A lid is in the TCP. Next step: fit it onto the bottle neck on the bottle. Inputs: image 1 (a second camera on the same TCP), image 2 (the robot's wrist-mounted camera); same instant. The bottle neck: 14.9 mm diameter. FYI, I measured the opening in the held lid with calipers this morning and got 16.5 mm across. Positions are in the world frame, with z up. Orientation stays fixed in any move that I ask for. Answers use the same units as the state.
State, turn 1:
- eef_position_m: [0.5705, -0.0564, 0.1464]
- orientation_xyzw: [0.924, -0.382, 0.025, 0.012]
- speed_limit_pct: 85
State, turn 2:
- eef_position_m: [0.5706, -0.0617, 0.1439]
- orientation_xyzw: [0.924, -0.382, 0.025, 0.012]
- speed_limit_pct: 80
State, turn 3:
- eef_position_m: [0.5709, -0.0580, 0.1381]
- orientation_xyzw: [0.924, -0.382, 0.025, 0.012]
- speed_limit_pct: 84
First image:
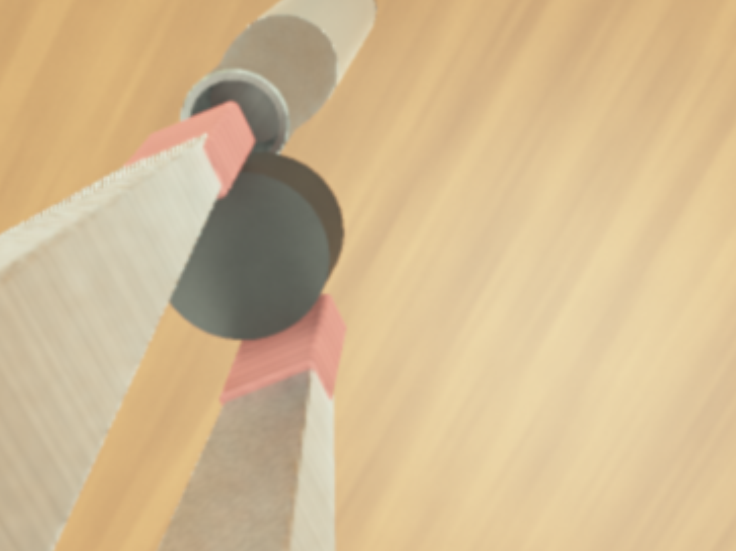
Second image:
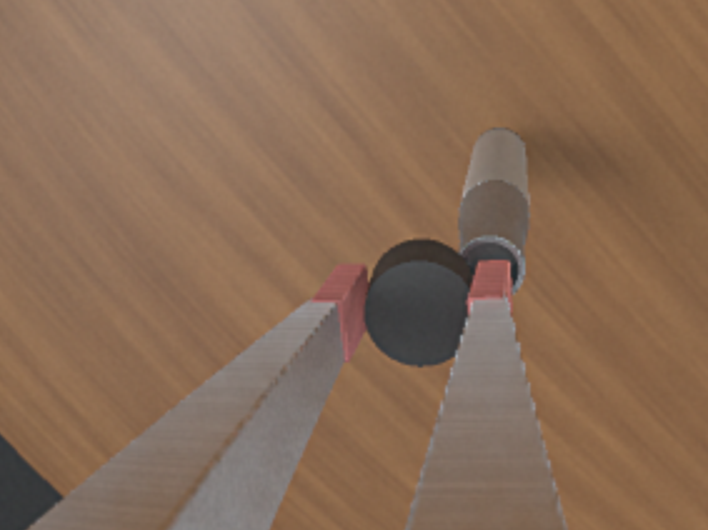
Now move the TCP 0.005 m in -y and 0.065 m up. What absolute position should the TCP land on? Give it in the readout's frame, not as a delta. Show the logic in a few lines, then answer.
Now at [0.5709, -0.0580, 0.1381]
Move by [0.0000, -0.0050, 0.0650]
x: 0.5709 + 0.0000 = 0.5709
y: -0.0580 - 0.0050 = -0.0630
z: 0.1381 + 0.0650 = 0.2031
=> [0.5709, -0.0630, 0.2031]
